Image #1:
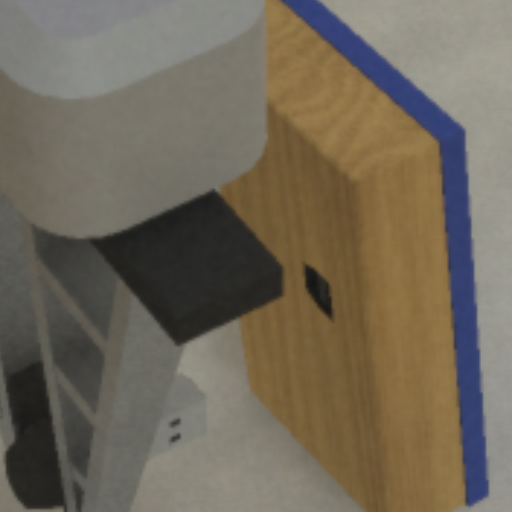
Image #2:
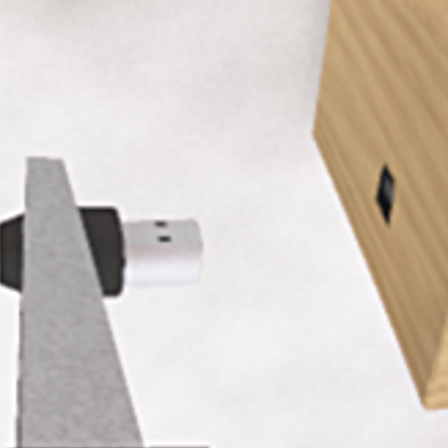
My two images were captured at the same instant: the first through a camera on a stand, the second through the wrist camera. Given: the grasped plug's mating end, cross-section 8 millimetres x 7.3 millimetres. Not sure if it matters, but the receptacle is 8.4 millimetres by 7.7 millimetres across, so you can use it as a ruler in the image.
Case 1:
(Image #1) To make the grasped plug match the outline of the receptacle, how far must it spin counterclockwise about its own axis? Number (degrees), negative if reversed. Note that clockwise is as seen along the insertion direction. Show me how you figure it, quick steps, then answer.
Across its tip, its midline runs from (181, 384) to (207, 415)
Matched to the receptacle, that would run from (182, 386) to (207, 413)
So it's rolled about 7° clockwise
Final answer: 7
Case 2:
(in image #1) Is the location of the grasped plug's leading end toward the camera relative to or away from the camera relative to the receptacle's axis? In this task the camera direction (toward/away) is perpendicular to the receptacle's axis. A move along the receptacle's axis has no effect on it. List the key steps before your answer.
Image #1: tip at (194, 399), receptacle at (318, 289)
Image #2: tip at (197, 249), receptacle at (385, 192)
Let g be the gap along the axis, d the offset away from image #1's camera, and s the offset downward in image #1
s ≈ 6.3 mm
In image #1 it looks 24.1 mm out along the axis: 0.94 g + 0.35 d = 24.1
In image #2 it looks 8.7 mm across the axis (down is positive): -0.96 d + 0.28 s = 8.7
Solving: g = 28.3 mm, d = -7.2 mm
Final answer: Toward
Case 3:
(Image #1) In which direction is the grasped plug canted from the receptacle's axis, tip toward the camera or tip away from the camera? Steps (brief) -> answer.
If it were straight, the grasped plug would be seen about 73° from end-on
It's seen about 69° from end-on
Its back end leans 73 - 69 = 4° toward the camera, so its tip points away from the camera
Final answer: Away
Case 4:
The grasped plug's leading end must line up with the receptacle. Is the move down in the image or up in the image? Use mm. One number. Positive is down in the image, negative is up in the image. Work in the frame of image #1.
-6.3
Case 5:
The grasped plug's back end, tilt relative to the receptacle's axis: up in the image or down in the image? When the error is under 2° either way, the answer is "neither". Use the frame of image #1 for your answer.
Up
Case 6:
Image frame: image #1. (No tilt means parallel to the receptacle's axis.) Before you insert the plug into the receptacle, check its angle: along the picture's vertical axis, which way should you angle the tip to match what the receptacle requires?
Up
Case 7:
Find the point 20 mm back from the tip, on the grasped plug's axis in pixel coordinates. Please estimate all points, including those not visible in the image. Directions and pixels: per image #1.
(78, 452)
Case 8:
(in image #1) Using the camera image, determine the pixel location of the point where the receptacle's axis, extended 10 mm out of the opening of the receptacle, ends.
(264, 317)
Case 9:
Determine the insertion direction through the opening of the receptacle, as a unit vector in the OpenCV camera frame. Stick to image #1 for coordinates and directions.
[0.81, -0.45, 0.38]
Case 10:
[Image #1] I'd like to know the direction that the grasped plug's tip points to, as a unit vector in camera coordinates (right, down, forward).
[0.81, -0.40, 0.44]
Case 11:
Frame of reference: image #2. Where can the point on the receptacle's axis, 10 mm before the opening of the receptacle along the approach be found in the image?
(322, 192)
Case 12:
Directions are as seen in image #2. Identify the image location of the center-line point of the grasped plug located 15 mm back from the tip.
(98, 252)
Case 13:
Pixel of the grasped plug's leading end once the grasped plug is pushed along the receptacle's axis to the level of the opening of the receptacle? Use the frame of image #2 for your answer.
(376, 248)
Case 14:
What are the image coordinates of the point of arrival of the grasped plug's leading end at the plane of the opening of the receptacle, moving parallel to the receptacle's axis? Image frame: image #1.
(351, 318)
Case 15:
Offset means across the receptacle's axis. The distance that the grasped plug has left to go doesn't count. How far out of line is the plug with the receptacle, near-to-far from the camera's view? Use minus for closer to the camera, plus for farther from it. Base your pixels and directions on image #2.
+4.2 mm
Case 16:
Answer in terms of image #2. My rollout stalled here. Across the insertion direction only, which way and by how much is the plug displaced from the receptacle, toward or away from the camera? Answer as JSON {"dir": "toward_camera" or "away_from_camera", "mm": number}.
{"dir": "away_from_camera", "mm": 4.2}
